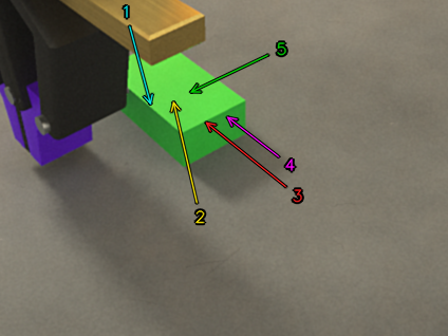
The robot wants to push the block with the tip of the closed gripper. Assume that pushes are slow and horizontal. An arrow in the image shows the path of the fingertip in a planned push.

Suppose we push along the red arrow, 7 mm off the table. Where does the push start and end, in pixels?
From [285, 186] to [206, 122]

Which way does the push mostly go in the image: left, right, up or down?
left

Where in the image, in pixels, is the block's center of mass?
[173, 99]

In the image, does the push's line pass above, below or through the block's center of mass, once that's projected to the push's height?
Through it

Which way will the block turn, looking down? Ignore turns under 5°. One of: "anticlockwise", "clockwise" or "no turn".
no turn
